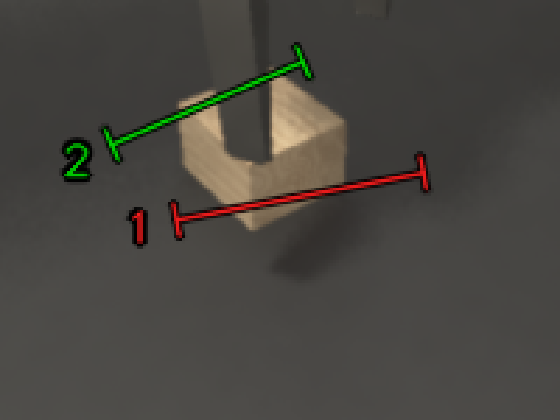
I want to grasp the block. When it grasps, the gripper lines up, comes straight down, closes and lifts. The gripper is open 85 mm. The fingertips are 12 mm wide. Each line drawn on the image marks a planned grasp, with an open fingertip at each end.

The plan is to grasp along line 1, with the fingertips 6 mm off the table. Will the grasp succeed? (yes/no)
no
